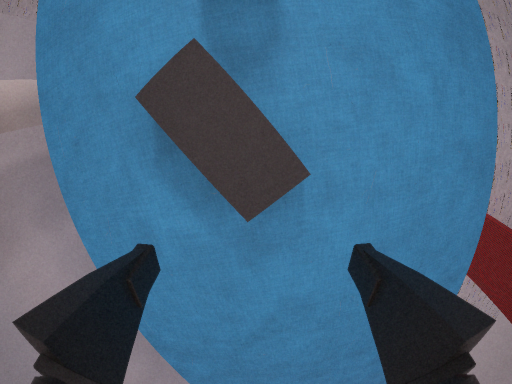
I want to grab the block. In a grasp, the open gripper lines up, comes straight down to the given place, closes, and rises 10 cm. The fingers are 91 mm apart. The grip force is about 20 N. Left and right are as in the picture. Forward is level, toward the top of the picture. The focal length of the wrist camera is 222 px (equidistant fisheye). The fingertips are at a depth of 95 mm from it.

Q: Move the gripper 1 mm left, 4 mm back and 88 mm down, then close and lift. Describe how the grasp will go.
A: It slips out as the fingers close.
